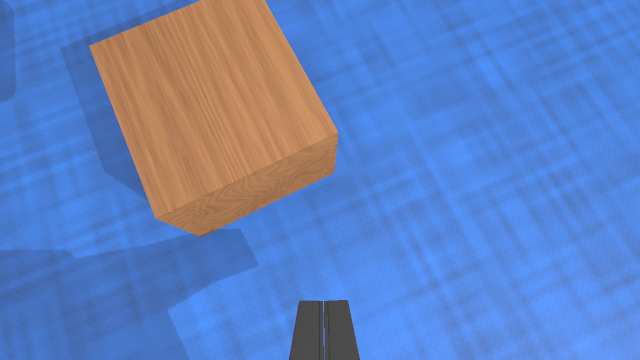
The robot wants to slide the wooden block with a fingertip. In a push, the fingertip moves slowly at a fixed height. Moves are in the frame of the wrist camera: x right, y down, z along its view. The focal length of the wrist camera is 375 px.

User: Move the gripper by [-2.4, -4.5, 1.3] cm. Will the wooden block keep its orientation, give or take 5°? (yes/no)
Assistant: yes

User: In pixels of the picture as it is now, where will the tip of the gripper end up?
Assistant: [243, 150]
